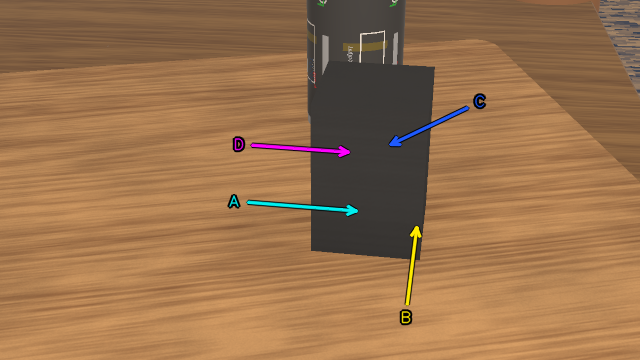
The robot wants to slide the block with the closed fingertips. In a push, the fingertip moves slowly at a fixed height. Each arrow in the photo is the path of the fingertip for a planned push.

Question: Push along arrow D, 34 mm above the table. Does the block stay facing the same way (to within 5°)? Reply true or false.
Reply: false
